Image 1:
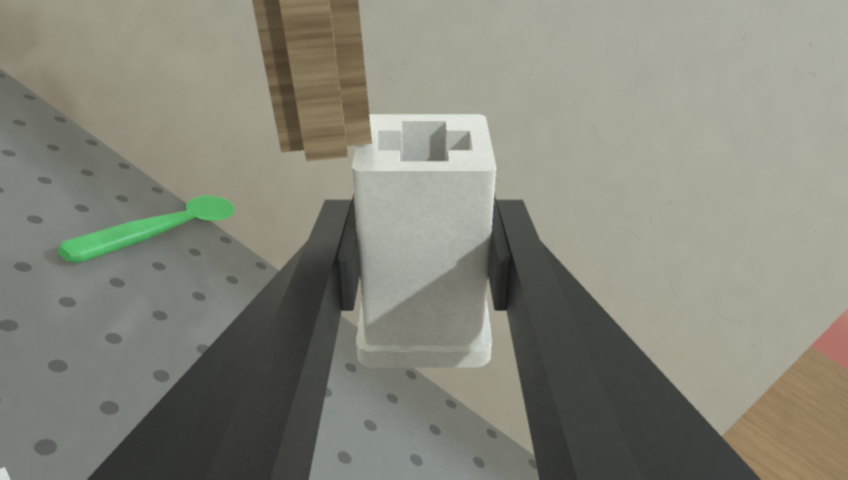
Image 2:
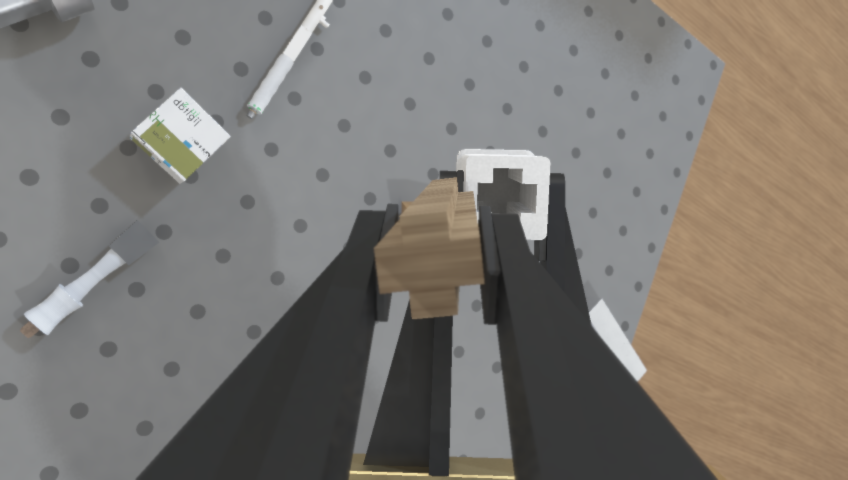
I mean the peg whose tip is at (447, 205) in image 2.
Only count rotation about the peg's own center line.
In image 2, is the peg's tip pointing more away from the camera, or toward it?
away
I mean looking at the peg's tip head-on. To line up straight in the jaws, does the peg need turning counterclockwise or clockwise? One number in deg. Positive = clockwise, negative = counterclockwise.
-8
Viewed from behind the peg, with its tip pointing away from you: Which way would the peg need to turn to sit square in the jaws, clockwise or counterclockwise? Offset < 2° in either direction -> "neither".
clockwise
